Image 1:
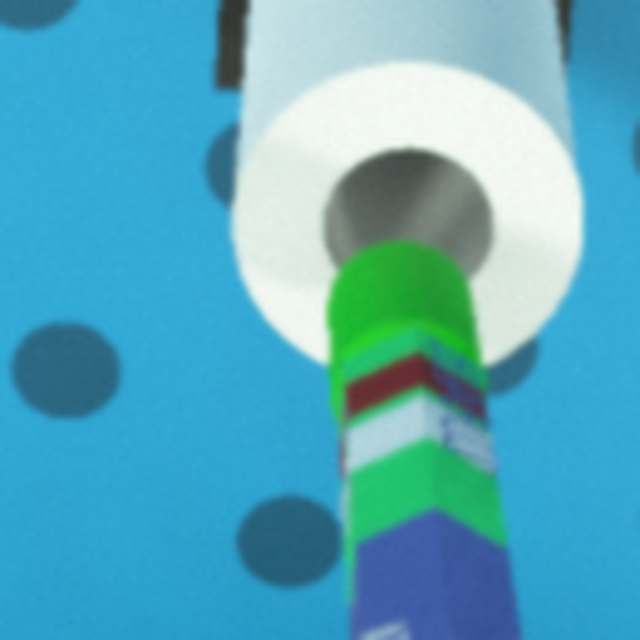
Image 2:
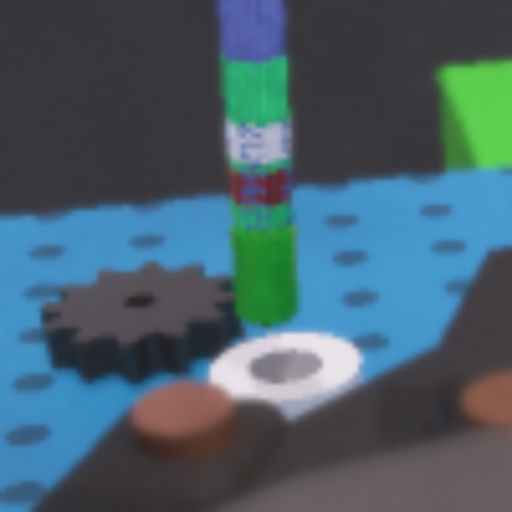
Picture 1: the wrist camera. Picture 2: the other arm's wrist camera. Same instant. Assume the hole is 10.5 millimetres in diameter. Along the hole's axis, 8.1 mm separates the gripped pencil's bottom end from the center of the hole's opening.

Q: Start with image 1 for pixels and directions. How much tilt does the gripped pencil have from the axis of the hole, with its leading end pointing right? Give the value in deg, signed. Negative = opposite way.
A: -2
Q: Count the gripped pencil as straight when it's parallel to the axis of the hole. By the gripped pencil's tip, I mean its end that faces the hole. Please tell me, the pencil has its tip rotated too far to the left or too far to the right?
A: Too far to the left.
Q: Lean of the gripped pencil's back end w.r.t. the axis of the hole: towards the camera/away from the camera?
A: towards
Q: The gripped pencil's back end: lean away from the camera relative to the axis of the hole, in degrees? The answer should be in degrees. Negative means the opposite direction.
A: -3
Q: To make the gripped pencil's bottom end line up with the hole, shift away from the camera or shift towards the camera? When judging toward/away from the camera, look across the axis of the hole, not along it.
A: towards
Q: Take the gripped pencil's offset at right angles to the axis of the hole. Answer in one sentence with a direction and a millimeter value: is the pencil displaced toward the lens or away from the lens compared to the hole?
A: It is displaced 1 mm away from the lens.
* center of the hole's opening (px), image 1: (408, 226)
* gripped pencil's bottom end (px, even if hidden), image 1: (399, 304)
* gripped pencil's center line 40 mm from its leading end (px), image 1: (431, 610)
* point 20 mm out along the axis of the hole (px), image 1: (412, 373)
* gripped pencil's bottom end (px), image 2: (268, 316)
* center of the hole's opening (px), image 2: (285, 366)
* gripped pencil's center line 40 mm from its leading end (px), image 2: (252, 34)
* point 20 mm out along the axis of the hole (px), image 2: (268, 235)
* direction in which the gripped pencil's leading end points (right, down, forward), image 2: [-0.05, 0.89, 0.45]
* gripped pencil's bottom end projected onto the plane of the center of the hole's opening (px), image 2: (275, 368)
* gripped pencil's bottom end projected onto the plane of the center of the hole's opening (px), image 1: (398, 247)
